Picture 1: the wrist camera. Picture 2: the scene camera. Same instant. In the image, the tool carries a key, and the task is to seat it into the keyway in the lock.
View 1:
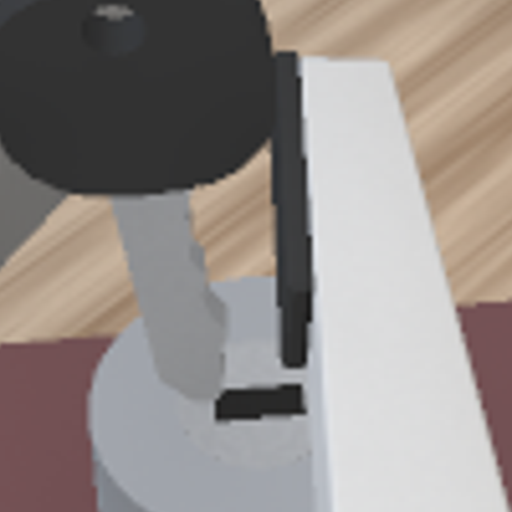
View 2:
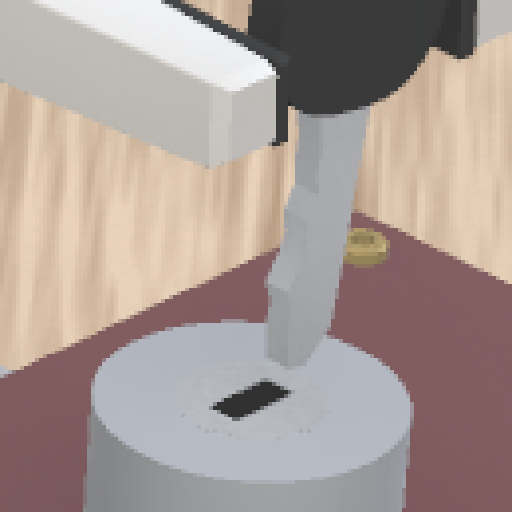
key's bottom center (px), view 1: x=207, y=387
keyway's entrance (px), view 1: x=259, y=403
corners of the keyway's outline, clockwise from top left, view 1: x=212, y=391, x=302, y=383, x=307, y=415, x=216, y=422
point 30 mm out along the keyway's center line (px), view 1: x=251, y=103
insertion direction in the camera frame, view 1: [0.05, 0.70, 0.71]
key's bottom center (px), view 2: x=285, y=361
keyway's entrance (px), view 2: x=251, y=400
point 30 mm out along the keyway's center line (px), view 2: x=278, y=60
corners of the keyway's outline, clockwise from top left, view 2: x=208, y=407, x=265, y=379, x=293, y=393, x=236, y=421
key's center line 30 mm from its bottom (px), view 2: x=348, y=9
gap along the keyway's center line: 2.2 mm
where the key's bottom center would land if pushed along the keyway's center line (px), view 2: x=283, y=384
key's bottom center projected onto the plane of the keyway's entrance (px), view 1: x=208, y=406
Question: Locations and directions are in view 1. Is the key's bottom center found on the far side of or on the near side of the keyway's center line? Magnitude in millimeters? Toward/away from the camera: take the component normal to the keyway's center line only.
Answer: near side, 0.2 mm
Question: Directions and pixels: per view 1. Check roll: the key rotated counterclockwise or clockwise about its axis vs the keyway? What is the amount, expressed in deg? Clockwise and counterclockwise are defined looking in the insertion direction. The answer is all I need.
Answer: clockwise, 4°
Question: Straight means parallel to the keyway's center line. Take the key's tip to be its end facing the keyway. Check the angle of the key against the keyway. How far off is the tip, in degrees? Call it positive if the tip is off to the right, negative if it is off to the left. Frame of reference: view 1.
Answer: +7°
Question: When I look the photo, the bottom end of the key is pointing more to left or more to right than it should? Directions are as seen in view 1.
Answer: right
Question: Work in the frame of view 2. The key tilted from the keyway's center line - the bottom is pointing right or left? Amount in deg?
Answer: left, 5°
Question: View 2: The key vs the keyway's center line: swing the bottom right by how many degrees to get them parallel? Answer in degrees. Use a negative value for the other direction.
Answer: +5
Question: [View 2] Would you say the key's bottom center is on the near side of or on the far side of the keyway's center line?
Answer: far side
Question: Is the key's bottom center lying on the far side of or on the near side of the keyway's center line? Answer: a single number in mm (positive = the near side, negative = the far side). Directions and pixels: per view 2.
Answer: -2.8
